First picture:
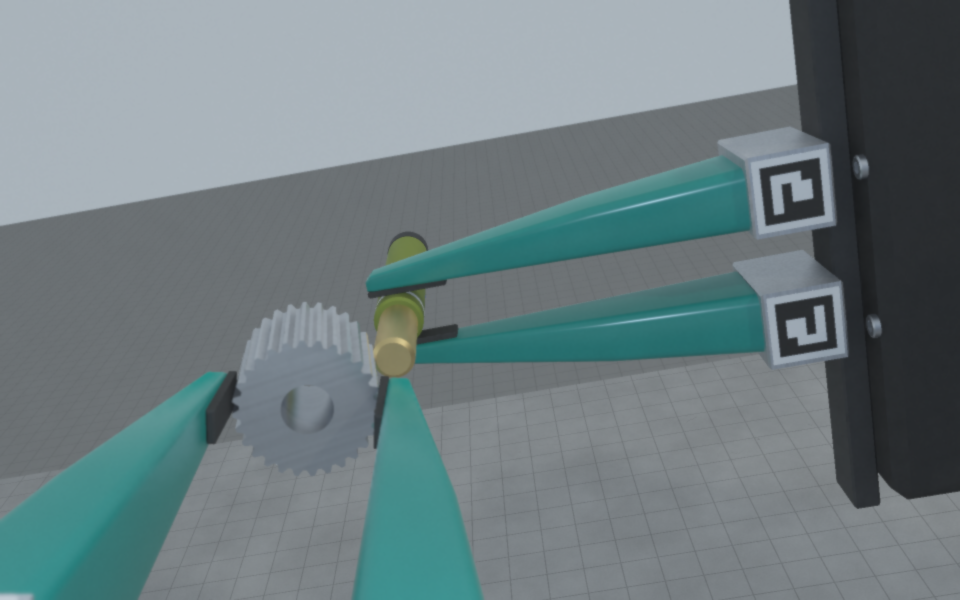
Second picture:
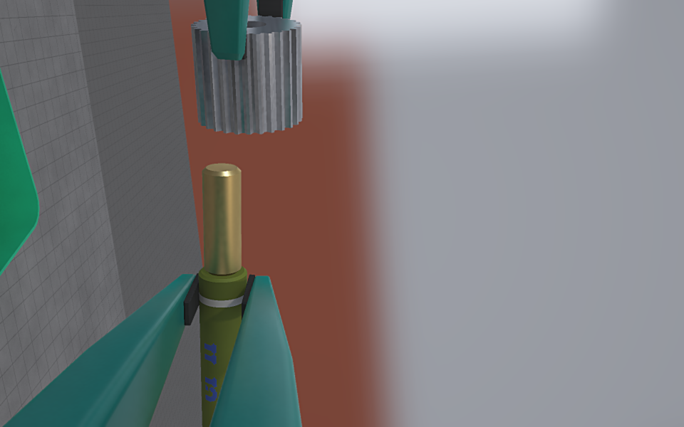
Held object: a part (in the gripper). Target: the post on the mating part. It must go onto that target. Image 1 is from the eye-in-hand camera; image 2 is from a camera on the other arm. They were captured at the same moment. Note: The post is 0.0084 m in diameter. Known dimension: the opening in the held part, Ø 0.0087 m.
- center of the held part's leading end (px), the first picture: (309, 364)
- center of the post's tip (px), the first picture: (393, 359)
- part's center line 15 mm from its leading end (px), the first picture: (308, 394)
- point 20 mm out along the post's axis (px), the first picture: (388, 397)
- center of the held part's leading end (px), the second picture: (250, 118)
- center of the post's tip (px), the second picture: (221, 167)
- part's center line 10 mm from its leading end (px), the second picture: (248, 75)
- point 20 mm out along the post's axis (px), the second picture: (220, 74)
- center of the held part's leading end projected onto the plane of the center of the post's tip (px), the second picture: (250, 152)
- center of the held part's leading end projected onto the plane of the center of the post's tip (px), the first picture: (314, 350)
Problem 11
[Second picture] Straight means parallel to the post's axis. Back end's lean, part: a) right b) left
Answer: b
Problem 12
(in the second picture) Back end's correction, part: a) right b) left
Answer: a
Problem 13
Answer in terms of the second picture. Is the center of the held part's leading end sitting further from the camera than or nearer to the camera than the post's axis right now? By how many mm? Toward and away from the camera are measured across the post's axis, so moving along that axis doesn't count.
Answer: 14 mm further
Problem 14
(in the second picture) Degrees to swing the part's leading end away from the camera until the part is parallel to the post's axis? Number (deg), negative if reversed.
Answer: -6
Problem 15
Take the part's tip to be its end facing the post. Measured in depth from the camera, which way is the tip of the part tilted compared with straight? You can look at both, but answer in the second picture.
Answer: Away from the camera
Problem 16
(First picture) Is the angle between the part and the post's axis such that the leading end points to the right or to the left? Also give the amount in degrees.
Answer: 6 deg left
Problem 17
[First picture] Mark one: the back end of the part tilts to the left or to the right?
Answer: right
